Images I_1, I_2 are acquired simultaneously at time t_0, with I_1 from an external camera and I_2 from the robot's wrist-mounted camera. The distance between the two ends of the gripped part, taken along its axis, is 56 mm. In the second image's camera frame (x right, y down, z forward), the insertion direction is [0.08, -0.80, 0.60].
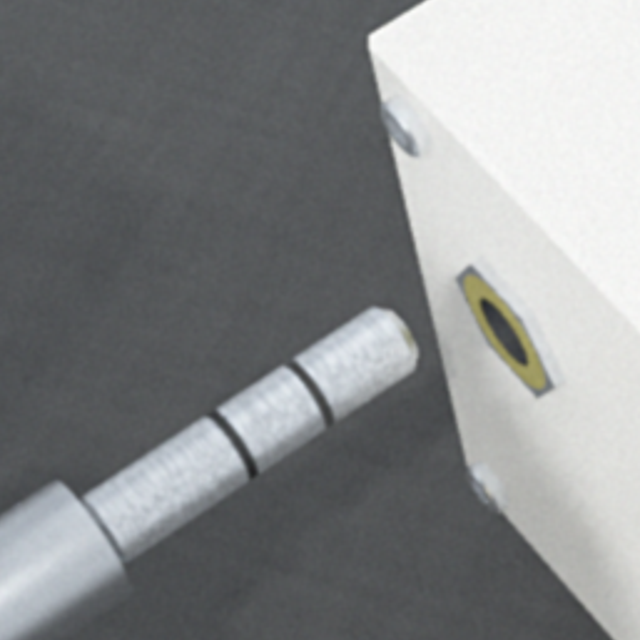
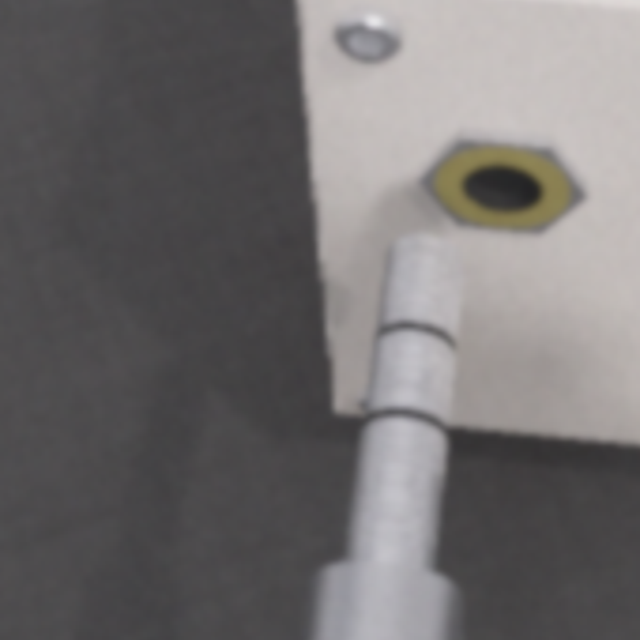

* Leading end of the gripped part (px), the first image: [401, 332]
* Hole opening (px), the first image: [504, 332]
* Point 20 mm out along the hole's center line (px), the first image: [303, 466]
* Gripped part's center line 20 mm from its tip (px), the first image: [199, 466]
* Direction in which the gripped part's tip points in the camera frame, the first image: [0.75, -0.52, 0.40]
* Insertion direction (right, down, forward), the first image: [0.77, -0.52, 0.37]
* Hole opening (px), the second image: [502, 189]
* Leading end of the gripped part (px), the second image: [426, 248]
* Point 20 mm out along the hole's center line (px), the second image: [478, 401]
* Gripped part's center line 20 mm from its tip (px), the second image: [400, 468]
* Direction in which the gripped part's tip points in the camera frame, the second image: [0.06, -0.78, 0.62]
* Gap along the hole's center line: 7 mm
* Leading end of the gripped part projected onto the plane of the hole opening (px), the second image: [435, 183]
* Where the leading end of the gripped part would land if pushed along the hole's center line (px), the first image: [465, 290]
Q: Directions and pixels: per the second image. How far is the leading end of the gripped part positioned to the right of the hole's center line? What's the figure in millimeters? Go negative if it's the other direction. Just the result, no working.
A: -6
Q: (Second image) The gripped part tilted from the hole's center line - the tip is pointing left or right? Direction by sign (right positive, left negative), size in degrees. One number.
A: -1
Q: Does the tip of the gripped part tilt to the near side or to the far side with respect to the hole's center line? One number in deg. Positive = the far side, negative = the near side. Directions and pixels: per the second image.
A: 2
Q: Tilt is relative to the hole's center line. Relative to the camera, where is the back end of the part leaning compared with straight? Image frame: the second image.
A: Toward the camera
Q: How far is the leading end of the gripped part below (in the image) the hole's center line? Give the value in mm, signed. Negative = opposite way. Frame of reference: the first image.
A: -5
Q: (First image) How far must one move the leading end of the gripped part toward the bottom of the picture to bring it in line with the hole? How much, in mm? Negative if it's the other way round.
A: 5
